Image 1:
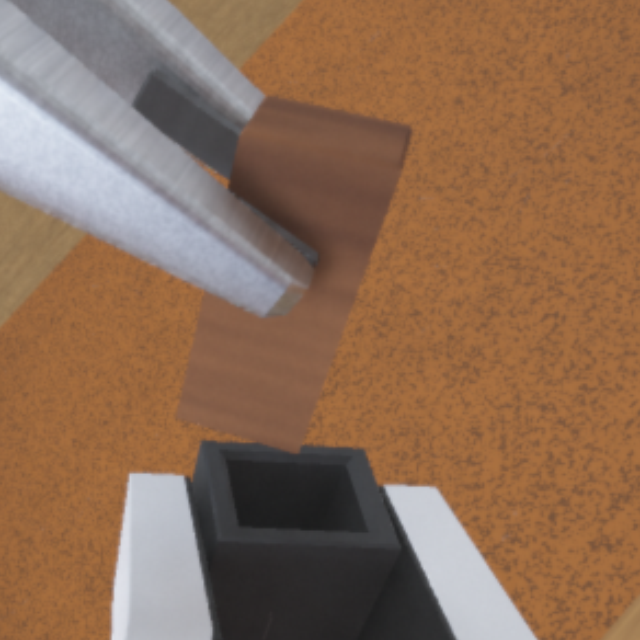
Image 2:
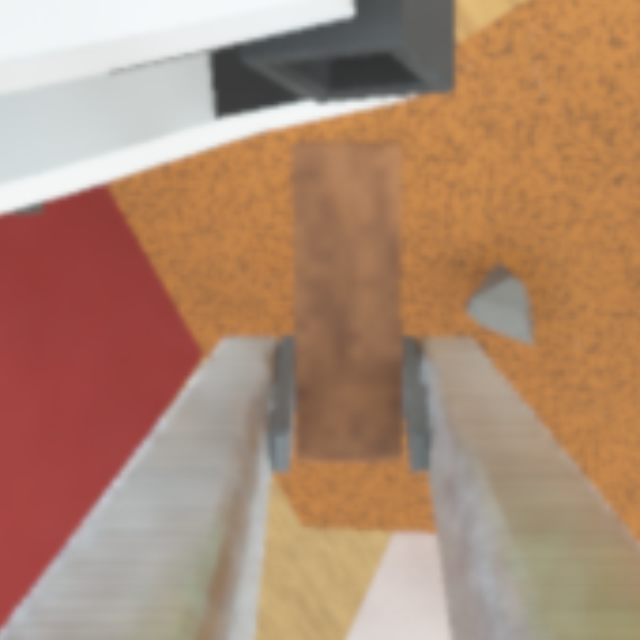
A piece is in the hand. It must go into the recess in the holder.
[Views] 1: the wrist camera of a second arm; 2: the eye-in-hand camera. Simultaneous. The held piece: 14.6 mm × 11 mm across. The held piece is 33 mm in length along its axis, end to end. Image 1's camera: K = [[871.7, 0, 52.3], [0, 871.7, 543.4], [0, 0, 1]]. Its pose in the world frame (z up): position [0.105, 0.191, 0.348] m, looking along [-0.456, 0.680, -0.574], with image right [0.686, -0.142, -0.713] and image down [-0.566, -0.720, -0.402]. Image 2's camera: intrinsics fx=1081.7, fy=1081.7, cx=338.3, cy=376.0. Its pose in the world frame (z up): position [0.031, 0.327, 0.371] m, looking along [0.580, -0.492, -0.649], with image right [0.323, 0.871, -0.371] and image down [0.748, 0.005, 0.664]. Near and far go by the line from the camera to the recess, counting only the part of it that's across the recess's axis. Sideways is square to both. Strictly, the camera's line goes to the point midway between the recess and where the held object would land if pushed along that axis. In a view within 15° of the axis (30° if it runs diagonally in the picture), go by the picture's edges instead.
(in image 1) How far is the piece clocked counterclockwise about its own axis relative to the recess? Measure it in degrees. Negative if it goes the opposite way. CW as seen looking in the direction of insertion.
-20.8
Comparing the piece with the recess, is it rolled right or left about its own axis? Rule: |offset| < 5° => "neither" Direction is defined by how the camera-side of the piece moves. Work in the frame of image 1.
left
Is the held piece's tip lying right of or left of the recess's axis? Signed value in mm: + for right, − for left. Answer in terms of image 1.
-9
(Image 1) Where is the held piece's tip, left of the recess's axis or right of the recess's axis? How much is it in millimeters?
left, 9 mm
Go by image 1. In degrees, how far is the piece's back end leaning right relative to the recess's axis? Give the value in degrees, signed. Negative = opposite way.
1.3
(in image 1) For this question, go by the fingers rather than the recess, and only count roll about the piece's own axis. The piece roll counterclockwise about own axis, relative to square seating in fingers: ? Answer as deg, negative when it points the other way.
0.0
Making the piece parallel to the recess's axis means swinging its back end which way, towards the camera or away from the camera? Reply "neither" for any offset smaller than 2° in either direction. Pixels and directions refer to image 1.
neither
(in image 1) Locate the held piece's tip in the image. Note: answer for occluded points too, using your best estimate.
[245, 412]
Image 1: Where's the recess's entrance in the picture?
[296, 489]
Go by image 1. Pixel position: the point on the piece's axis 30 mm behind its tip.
[320, 160]
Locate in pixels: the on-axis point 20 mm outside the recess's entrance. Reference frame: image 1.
[342, 356]
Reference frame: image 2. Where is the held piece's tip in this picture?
[345, 152]
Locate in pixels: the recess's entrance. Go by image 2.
[353, 78]
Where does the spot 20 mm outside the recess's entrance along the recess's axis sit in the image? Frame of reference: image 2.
[354, 250]
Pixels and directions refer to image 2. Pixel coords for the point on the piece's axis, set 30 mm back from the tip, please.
[348, 427]
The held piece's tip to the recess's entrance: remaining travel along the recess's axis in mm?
10 mm
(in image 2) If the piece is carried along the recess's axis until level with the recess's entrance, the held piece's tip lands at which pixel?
[345, 58]
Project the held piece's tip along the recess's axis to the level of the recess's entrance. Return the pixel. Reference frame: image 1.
[228, 475]
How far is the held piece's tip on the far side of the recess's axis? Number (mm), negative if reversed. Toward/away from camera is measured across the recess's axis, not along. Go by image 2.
-9
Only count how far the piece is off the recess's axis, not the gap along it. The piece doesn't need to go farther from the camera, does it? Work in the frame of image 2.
Yes, it does.
